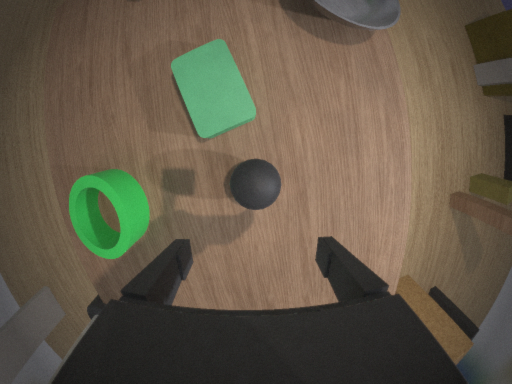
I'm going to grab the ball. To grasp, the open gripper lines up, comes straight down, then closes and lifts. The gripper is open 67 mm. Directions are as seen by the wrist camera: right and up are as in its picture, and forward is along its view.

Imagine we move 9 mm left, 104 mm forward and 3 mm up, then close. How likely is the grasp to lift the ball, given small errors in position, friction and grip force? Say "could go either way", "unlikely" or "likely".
unlikely

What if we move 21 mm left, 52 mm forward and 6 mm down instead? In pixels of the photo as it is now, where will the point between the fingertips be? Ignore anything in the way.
(227, 239)

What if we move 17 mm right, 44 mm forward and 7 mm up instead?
(278, 224)
